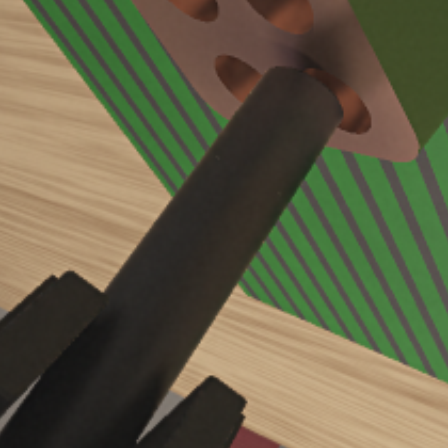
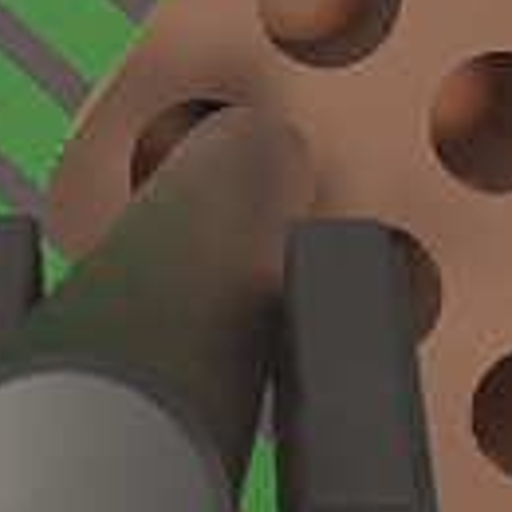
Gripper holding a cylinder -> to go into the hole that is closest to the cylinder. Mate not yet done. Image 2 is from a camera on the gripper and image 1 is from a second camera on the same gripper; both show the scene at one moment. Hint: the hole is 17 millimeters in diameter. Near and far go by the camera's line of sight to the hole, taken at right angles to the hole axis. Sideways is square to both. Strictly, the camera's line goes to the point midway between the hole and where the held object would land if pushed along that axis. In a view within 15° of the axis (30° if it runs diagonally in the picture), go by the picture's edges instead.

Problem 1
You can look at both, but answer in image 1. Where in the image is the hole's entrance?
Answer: (334, 102)

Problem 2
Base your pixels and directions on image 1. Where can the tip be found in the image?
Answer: (306, 93)

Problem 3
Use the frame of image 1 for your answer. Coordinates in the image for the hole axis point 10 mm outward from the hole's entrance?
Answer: (302, 137)

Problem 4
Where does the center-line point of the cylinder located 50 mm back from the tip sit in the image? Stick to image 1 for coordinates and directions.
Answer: (144, 329)

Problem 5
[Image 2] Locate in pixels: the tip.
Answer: (245, 176)

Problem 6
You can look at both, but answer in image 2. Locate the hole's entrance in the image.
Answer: (201, 170)

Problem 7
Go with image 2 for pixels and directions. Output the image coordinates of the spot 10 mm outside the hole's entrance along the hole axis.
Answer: (203, 187)

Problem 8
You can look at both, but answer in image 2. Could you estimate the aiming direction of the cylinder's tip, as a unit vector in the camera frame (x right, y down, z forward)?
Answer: [0.13, -0.11, 0.99]

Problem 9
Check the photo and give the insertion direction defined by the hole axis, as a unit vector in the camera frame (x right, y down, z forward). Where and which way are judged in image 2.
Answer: [-0.01, -0.11, 0.99]

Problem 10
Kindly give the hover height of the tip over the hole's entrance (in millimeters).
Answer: 2.7 mm

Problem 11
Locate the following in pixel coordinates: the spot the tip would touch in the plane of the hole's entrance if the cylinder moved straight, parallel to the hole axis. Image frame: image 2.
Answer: (244, 172)

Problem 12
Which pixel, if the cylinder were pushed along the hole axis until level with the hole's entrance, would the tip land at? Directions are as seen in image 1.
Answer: (315, 84)

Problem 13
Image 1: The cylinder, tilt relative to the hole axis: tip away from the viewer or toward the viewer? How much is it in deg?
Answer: 0 deg

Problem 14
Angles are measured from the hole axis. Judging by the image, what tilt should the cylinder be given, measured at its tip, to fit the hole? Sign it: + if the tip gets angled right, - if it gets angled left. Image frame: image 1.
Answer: 8°
